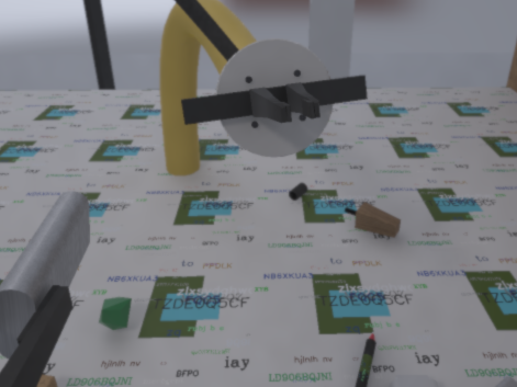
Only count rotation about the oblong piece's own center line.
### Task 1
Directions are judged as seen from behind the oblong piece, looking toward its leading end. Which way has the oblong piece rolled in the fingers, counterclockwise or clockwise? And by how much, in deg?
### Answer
Clockwise, 8°
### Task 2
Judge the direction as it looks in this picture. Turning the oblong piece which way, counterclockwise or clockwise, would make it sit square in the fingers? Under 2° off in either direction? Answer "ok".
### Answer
Counterclockwise
